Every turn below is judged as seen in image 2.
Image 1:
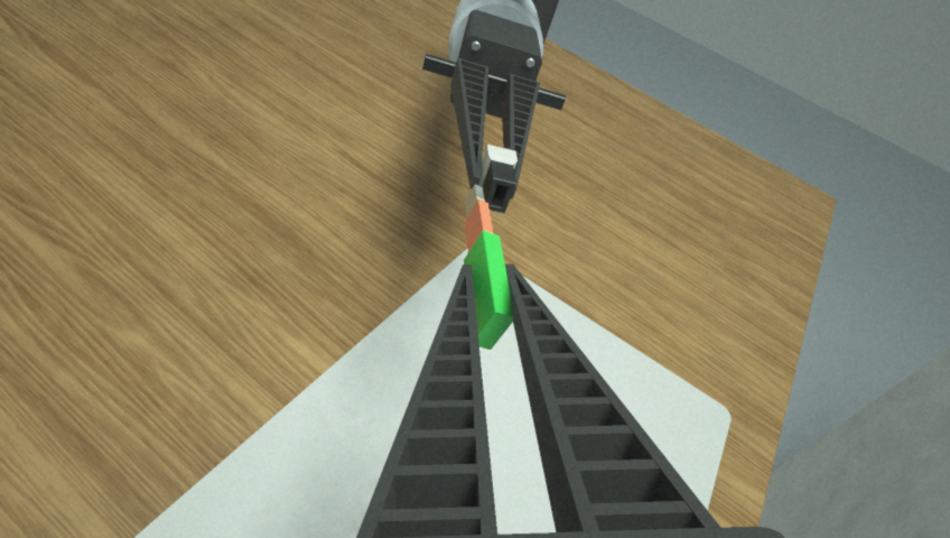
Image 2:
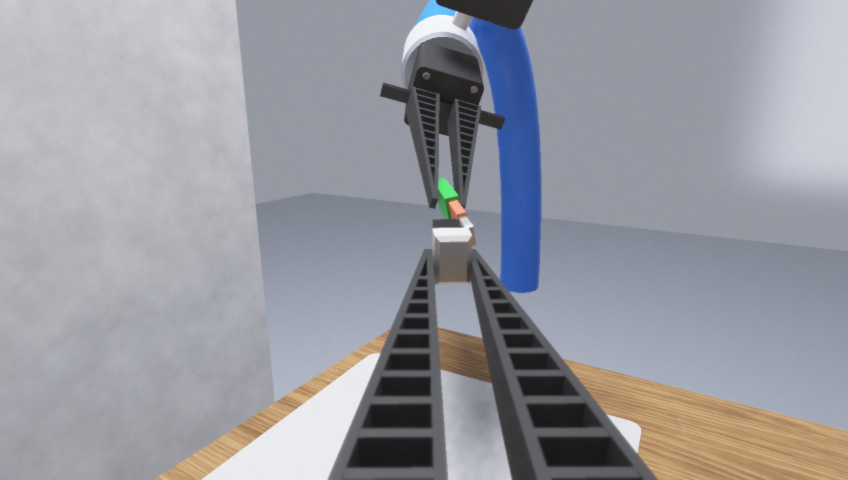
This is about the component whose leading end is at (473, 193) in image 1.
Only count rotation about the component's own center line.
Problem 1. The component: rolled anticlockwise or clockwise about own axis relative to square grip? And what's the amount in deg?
anticlockwise, 27°
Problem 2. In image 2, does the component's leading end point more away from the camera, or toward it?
toward
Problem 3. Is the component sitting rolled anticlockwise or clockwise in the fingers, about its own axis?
anticlockwise
